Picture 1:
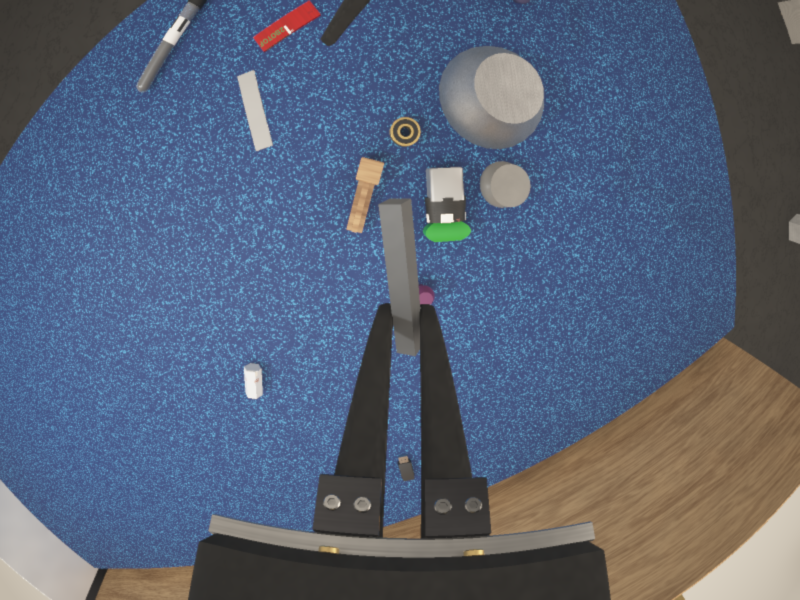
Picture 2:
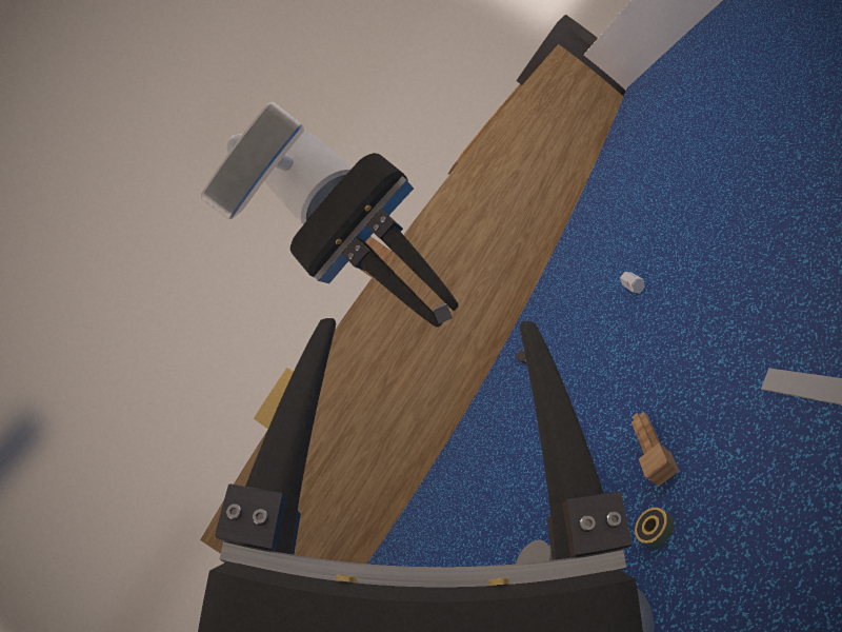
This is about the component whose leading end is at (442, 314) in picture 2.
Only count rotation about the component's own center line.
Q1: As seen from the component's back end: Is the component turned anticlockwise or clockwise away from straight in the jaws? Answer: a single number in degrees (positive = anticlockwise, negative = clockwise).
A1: +23
